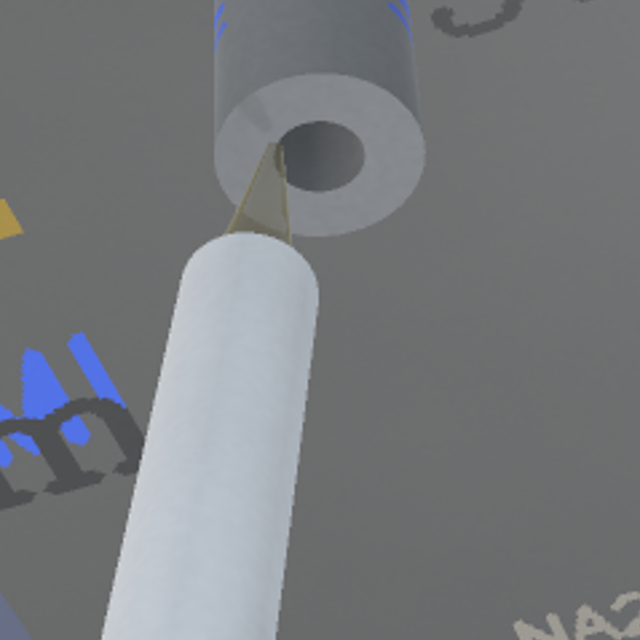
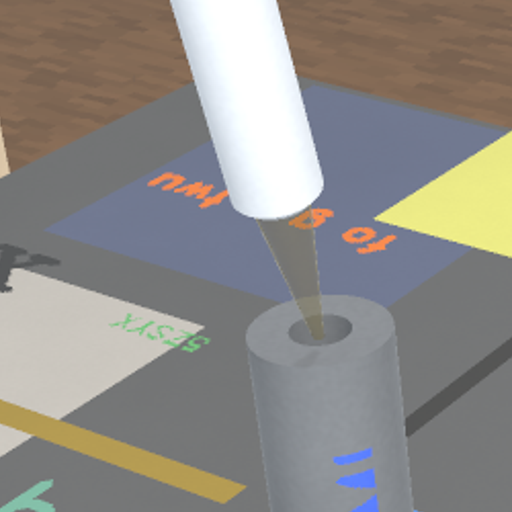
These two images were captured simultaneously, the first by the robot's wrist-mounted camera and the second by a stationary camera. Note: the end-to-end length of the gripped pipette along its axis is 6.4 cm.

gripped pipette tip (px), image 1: (274, 149)
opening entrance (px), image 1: (319, 157)
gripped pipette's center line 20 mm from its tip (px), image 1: (245, 314)
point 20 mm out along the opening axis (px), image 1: (331, 370)
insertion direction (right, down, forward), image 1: [0.02, -0.58, 0.81]
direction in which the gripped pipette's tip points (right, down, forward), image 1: [0.13, -0.43, 0.90]
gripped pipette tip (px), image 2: (318, 336)
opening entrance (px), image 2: (320, 329)
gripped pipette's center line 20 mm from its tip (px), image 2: (270, 167)
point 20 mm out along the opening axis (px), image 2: (297, 141)
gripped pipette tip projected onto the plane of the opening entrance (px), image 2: (320, 348)
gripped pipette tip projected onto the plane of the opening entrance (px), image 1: (274, 136)

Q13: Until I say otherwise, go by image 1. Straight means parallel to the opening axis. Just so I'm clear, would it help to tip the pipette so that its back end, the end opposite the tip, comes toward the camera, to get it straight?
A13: No

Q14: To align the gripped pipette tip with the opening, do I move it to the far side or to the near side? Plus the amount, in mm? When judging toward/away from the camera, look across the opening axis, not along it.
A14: 2 mm to the far side

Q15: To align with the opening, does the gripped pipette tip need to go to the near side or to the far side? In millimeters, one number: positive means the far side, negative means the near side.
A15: 2

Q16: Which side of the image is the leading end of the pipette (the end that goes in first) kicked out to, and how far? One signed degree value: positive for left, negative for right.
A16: -6°

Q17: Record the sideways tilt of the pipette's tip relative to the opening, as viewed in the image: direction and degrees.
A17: Right, 6°

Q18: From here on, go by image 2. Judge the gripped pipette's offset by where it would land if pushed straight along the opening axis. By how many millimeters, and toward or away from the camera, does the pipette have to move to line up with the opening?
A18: 3 mm away from the camera.
